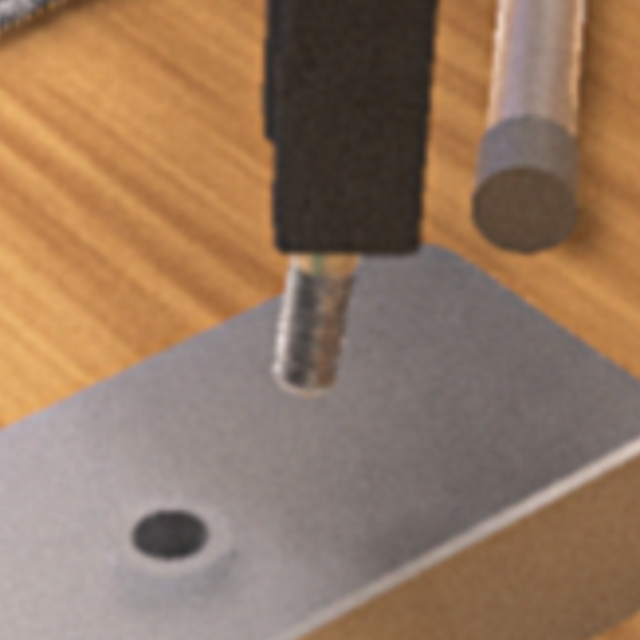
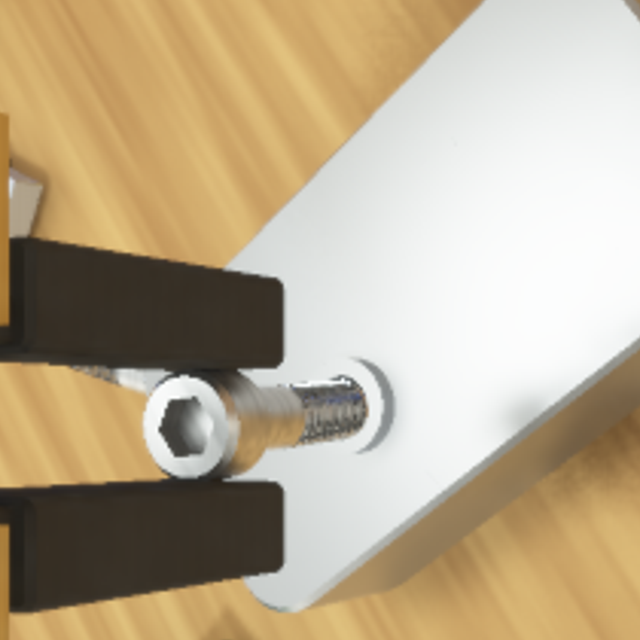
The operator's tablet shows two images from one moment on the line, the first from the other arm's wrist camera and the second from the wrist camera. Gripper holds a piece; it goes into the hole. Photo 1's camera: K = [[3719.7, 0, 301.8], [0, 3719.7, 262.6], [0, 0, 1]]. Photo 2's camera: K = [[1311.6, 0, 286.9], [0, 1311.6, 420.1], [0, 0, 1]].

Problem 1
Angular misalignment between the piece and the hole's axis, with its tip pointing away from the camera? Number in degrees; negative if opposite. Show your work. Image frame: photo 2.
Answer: Tip at (343, 409)
20 mm back along its center line: (238, 421)
If it were straight, that would be at (211, 413)
The difference has a component of 25.4 px closer to the camera
At about 8.91 px/mm, that's 25.4 / 8.91 = 2.9 mm
Its rear end leans asin(2.9 / 20) = 8° that way, so its tip points farther from the camera
=> 8
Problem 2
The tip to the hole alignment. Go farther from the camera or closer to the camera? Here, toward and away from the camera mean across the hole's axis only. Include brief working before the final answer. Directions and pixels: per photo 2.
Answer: Photo 2: tip at (343, 409), hole at (341, 406)
Photo 1: tip at (305, 374), hole at (170, 534)
Let g be the gap along the axis, d the offset away from photo 2's camera, and s the offset downward in photo 2
s ≈ 0.4 mm
In photo 2 it looks -0.2 mm out along the axis: 0.57 g + 0.82 d = -0.2
In photo 1 it looks 13.5 mm out along the axis: 0.77 g - 0.64 s = 13.5
Solving: g = 17.9 mm, d = -12.7 mm
=> Farther
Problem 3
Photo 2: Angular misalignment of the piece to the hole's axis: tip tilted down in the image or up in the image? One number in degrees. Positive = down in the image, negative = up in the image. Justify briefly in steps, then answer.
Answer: Tip at (343, 409)
20 mm back along its center line: (238, 421)
If it were straight, that would be at (211, 413)
The difference has a component of 8.9 px down in the image
At about 11.62 px/mm, that's 8.9 / 11.62 = 0.8 mm
Its rear end leans asin(0.8 / 20) = 2° that way, so its tip points up in the image
=> -2
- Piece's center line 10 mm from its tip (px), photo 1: (320, 286)
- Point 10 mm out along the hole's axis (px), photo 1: (165, 449)
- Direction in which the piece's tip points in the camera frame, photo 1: [-0.13, 0.79, 0.61]
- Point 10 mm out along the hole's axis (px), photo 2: (289, 407)
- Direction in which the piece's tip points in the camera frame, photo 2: [0.48, -0.06, 0.87]
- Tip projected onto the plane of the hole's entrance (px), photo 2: (436, 407)
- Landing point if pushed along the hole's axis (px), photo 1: (309, 529)
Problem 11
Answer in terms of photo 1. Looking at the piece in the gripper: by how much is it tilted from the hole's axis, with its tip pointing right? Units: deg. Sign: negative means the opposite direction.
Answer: -8
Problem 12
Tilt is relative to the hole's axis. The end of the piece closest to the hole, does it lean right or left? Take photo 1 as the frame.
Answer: It leans left.
